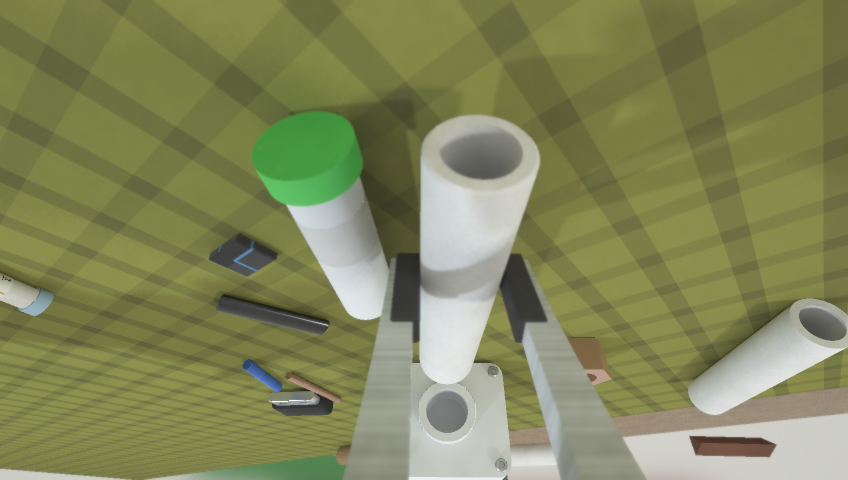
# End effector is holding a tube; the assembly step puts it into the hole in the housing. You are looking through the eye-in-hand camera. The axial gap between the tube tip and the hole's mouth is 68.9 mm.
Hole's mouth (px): (447, 410)
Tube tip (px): (446, 356)
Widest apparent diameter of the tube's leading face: 54 px
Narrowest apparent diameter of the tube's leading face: 52 px
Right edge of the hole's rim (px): (468, 409)
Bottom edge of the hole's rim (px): (447, 433)
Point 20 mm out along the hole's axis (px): (446, 400)
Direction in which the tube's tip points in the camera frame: [-0.01, 0.59, 0.81]
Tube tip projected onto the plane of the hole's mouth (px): (446, 400)
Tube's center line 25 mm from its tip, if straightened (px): (445, 332)
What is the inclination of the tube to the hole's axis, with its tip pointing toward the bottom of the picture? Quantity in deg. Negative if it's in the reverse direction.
0
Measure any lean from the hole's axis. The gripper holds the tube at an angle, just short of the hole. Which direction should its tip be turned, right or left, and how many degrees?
Right, 4 degrees
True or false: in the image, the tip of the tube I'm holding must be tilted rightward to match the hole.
True
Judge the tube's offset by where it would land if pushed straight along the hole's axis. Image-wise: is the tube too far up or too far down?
Too far up
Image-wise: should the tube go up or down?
Down
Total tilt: 4°
